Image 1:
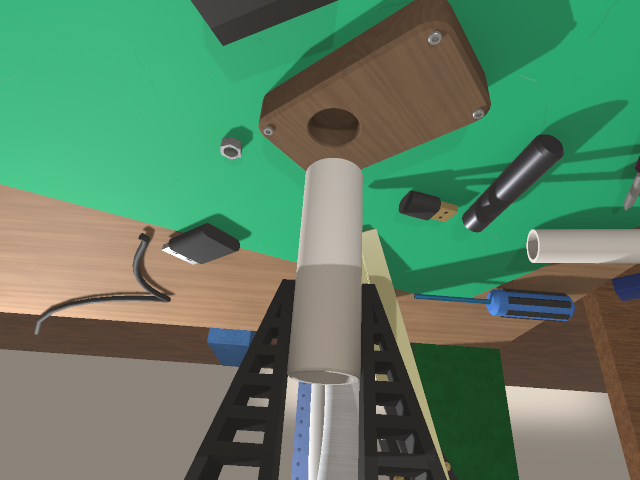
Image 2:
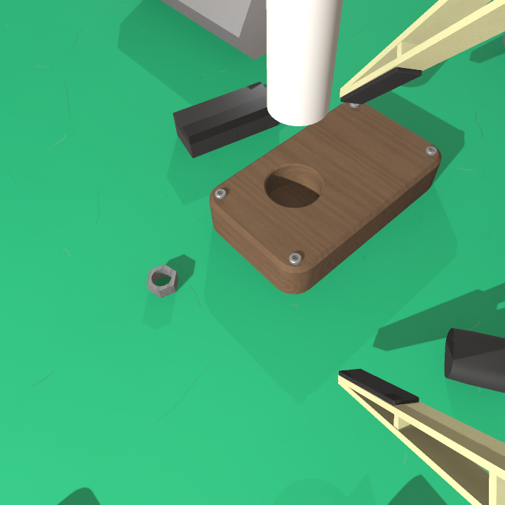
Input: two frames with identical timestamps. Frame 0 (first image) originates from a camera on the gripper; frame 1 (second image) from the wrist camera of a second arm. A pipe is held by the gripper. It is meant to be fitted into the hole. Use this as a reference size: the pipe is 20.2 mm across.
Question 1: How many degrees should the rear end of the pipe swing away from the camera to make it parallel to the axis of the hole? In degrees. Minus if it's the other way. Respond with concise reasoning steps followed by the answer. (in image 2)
If it were straight, the pipe would be seen about 52° from end-on
It's seen about 52° from end-on
Its rear end leans 52 - 52 = 0°
Final answer: 0
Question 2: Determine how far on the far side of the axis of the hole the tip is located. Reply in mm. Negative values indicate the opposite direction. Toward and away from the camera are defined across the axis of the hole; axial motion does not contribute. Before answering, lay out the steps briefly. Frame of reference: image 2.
Image 2: tip at (298, 105), hole at (293, 184)
Image 1: tip at (334, 176), hole at (334, 128)
Let g be the gap along the axis, d the offset away from image 2's camera, and s the offset to the right in image 2
s ≈ -0.2 mm
In image 2 it looks 25.6 mm out along the axis: 0.68 g + 0.74 d = 25.6
In image 1 it looks 16.4 mm out along the axis: 0.72 g - 0.69 d + 0.11 s = 16.4
Solving: g = 29.8 mm, d = 7.3 mm
Final answer: 7.3
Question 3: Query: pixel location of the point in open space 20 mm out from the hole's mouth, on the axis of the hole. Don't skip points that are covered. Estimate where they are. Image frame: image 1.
(332, 167)
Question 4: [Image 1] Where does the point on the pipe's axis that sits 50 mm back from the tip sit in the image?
(327, 311)
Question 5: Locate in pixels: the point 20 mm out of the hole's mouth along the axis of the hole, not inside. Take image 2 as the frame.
(296, 143)
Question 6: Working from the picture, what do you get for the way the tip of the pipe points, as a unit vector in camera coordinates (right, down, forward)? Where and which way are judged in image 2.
[0.04, 0.58, 0.82]
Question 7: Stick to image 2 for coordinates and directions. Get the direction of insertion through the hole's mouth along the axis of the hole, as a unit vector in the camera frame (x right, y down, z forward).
[0.04, 0.58, 0.82]
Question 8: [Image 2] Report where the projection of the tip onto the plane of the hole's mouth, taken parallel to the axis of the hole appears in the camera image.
(294, 170)
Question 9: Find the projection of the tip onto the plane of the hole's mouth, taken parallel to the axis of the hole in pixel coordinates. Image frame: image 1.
(337, 115)
